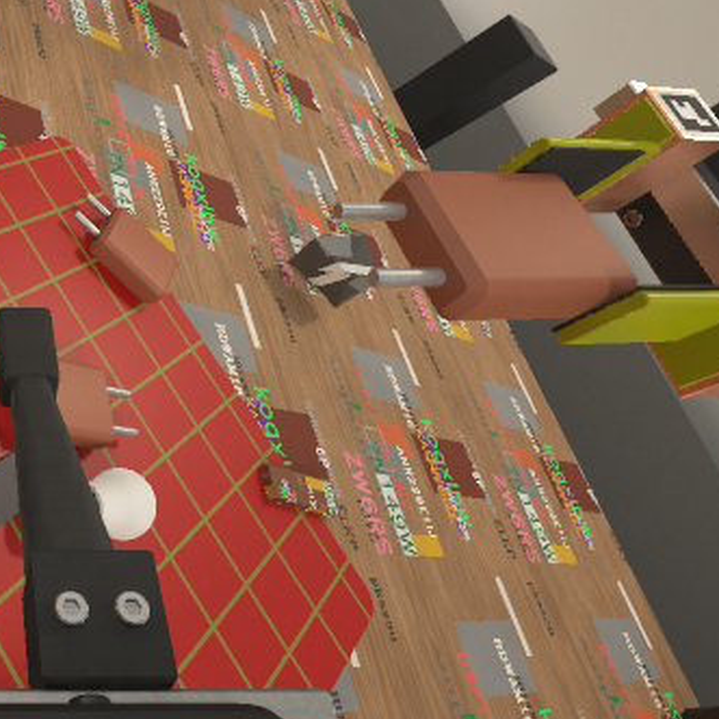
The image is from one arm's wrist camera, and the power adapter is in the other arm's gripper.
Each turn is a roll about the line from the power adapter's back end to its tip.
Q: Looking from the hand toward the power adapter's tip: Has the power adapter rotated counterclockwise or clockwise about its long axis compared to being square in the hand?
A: clockwise
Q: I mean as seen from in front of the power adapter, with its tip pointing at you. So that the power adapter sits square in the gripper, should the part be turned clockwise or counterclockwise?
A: clockwise
